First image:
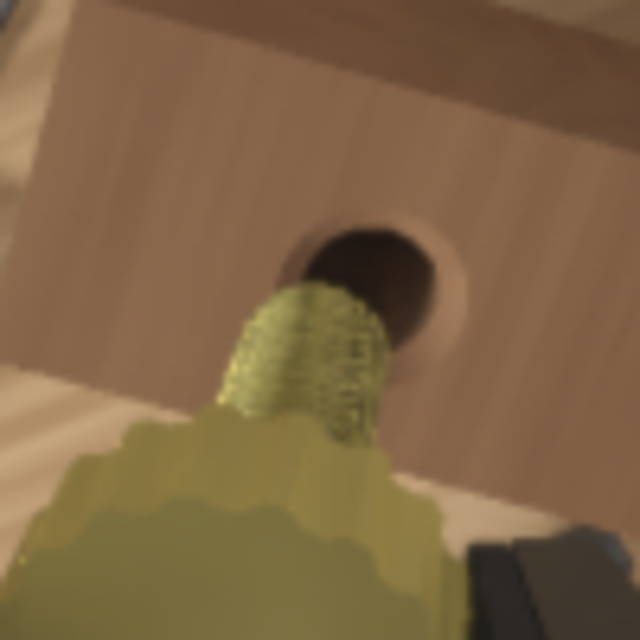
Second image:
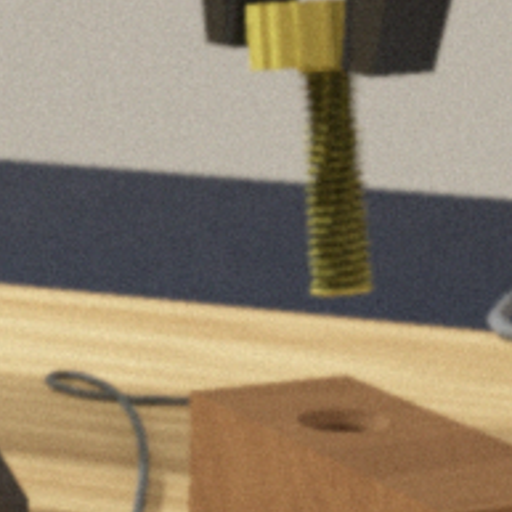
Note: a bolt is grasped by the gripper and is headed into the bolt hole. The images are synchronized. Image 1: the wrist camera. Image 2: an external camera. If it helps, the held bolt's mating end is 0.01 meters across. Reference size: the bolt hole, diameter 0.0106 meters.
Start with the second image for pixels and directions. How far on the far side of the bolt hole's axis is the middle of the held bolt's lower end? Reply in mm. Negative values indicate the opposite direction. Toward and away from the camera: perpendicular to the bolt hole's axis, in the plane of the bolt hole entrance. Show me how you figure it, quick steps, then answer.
The second image: tip at [342, 291], bolt hole at [343, 420]
The first image: tip at [314, 351], bolt hole at [370, 301]
Let g be the gap along the axis, d the offset away from the second image's camera, and s the offset to the right in the second image
s ≈ -0.7 mm
In the second image it looks 20.1 mm out along the axis: 0.97 g + 0.25 d = 20.1
In the first image it looks 2.7 mm out along the axis: 0.38 g - 0.77 d - 0.52 s = 2.7
Solving: g = 19.1 mm, d = 6.4 mm
=> +6.4
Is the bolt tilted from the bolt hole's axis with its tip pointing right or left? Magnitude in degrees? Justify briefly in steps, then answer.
Tip at [342, 291]
30 mm back along its center line: [330, 98]
If it were straight, that would be at [348, 99]
The difference has a component of 18.2 px left
At about 6.51 px/mm, that's 18.2 / 6.51 = 2.8 mm
Its back end leans asin(2.8 / 30) = 5° that way, so its tip points right
=> right, 5°
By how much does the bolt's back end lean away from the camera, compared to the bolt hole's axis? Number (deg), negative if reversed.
+5
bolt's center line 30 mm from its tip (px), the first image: [255, 569]
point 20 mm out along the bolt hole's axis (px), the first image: [385, 413]
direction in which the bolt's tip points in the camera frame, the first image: [0.20, -0.47, 0.86]
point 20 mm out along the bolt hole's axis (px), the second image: [346, 294]
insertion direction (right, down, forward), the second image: [-0.02, 0.96, 0.26]
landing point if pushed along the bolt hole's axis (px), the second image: [339, 410]
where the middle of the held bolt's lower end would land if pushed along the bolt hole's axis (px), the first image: [307, 250]
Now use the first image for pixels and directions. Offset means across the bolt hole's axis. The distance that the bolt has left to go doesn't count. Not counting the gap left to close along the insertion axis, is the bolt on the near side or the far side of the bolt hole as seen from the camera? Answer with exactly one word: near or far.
near
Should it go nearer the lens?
No
